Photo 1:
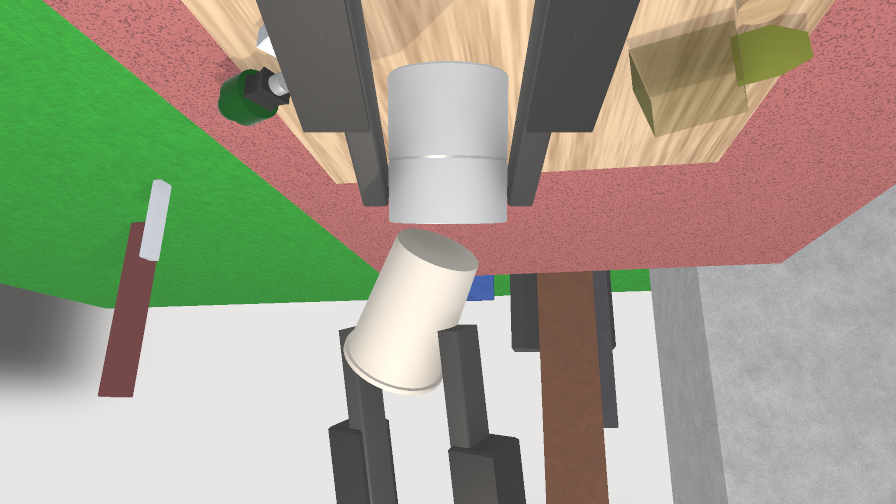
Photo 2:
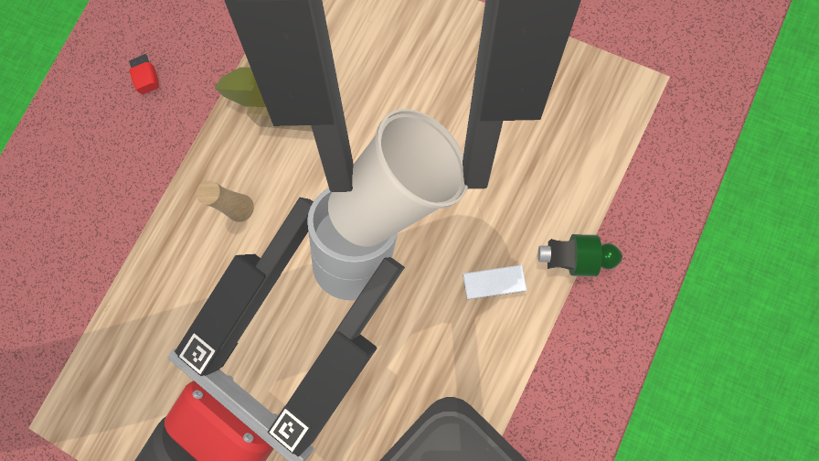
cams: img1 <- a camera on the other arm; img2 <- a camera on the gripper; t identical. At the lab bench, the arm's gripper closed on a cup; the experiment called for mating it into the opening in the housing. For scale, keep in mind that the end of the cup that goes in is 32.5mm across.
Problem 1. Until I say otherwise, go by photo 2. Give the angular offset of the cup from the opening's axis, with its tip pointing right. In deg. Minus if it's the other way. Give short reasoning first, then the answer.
Tip at (360, 214)
50 mm back along its center line: (422, 159)
If it were straight, that would be at (365, 147)
The difference has a component of 58.5 px right
At about 2.64 px/mm, that's 58.5 / 2.64 = 22.2 mm
Its tail end leans asin(22.2 / 50) = 26° that way, so its tip points left
=> -26
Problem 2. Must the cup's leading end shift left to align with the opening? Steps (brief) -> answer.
Tip at (360, 214), opening at (354, 219)
Gap along the axis ≈ 10.2 mm
Pushed straight in, it lands at (359, 224)
Its miss has a component of 5.6 px right
Scale that way ≈ 2.1 px/mm
Offset = 5.6 / 2.1 = 2.7 mm
=> Yes
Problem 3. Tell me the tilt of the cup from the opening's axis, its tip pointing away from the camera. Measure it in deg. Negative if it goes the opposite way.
-1
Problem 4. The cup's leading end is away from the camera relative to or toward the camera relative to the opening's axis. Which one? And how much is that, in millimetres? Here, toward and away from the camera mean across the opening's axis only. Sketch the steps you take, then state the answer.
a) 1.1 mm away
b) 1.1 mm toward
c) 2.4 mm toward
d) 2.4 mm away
Photo 2: tip at (360, 214), opening at (354, 219)
Photo 1: tip at (438, 248), opening at (448, 221)
Let g be the gap along the axis, d the offset away from photo 2's camera, and s the offset to the right in photo 2
s ≈ 2.7 mm
In photo 2 it looks 2.9 mm out along the axis: 0.49 g + 0.87 d - 0.01 s = 2.9
In photo 1 it looks 10.2 mm out along the axis: 1.0 g - 0.03 d - 0.02 s = 10.2
Solving: g = 10.2 mm, d = -2.4 mm
=> c
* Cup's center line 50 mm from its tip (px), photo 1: (395, 355)
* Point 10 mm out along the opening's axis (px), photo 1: (448, 248)
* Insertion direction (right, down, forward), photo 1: [0.00, -1.00, -0.09]
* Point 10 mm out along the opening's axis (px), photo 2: (354, 209)
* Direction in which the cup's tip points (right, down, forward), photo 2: [-0.56, 0.40, 0.73]
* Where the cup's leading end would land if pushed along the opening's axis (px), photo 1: (438, 221)
